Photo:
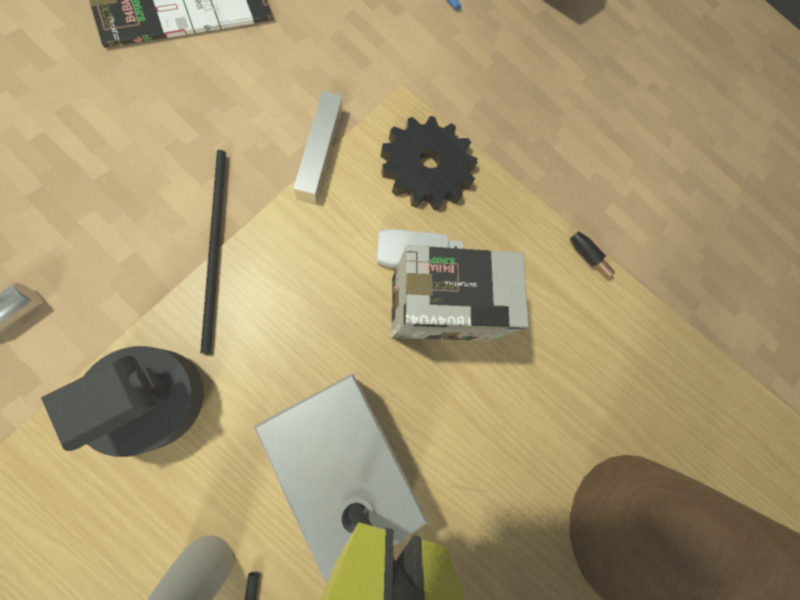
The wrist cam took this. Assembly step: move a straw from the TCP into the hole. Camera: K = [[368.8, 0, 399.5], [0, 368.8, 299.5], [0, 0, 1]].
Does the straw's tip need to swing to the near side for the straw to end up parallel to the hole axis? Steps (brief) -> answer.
Tip at (354, 511)
50 mm back along its center line: (388, 569)
If it were straight, that would be at (361, 583)
The difference has a component of 7.3 px to the near side
At about 4.93 px/mm, that's 7.3 / 4.93 = 1.5 mm
Its rear end leans asin(1.5 / 50) = 2° that way, so its tip points to the far side
Answer: yes
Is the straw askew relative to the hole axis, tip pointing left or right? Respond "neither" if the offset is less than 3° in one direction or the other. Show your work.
Tip at (354, 511)
50 mm back along its center line: (388, 569)
If it were straight, that would be at (361, 583)
The difference has a component of 28.1 px right
At about 4.44 px/mm, that's 28.1 / 4.44 = 6.3 mm
Its rear end leans asin(6.3 / 50) = 7° that way, so its tip points left
Answer: left
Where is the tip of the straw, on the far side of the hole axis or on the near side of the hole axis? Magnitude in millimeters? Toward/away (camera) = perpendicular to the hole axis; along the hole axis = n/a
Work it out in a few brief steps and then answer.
Tip at (354, 511), hole at (355, 518)
Gap along the axis ≈ 4.5 mm
Pushed straight in, it lands at (354, 507)
Its miss has a component of 11.0 px to the near side
Scale that way ≈ 2.97 px/mm
Offset = 11.0 / 2.97 = 3.7 mm
Answer: 3.7 mm to the near side
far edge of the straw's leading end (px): (355, 518)
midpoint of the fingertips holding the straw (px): (390, 549)
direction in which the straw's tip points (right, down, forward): [-0.27, 0.26, 0.93]
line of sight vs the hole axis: 18°
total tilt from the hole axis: 7°
